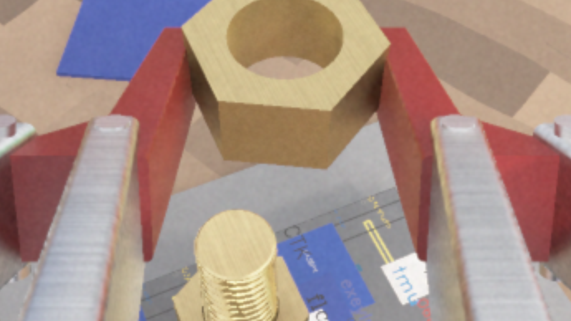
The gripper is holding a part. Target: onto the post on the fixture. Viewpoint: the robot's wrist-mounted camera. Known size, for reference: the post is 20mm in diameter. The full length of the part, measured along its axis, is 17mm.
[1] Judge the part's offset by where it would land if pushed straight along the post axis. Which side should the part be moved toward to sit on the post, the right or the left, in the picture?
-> left
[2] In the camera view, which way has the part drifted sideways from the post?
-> To the right
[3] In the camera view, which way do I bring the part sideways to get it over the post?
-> To the left
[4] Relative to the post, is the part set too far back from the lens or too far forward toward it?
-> Too far forward toward the lens, 1 mm.
